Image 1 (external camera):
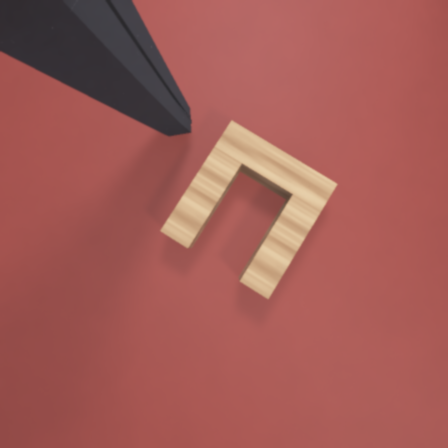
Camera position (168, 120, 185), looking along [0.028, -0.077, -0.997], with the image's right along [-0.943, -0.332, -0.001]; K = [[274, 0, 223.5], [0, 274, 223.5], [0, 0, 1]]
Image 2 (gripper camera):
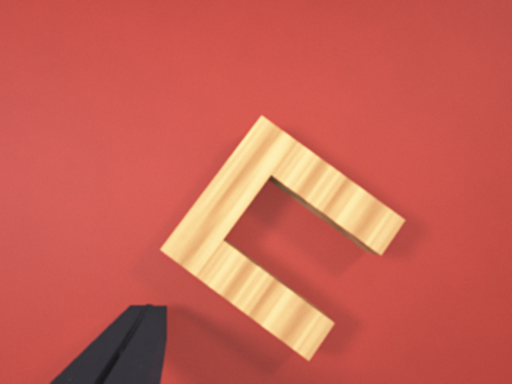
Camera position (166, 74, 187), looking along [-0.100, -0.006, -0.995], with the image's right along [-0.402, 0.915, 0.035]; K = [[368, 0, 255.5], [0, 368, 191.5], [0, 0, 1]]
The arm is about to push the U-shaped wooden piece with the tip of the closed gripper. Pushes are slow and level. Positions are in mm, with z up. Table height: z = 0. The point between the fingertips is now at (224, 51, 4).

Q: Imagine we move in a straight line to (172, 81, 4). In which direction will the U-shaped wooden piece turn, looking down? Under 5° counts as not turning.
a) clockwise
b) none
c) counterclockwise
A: b
